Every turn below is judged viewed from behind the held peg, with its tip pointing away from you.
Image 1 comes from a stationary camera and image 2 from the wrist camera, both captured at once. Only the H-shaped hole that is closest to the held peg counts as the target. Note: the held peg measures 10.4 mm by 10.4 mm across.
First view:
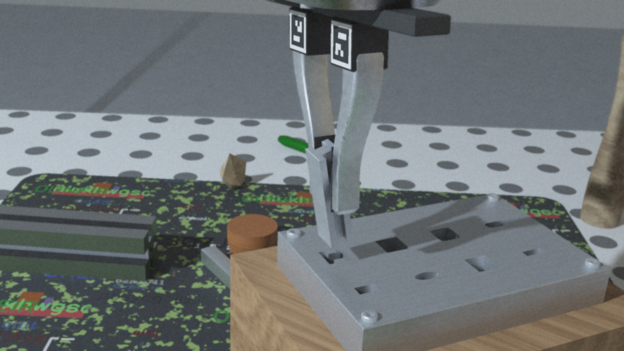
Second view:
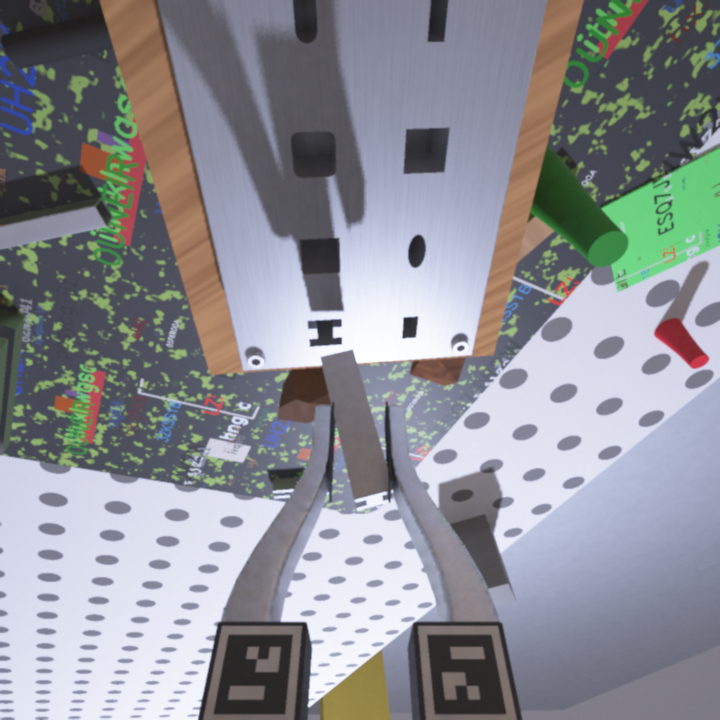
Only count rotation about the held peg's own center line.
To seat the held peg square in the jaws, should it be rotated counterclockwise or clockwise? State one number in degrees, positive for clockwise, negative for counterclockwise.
3.3
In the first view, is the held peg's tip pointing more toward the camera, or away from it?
away
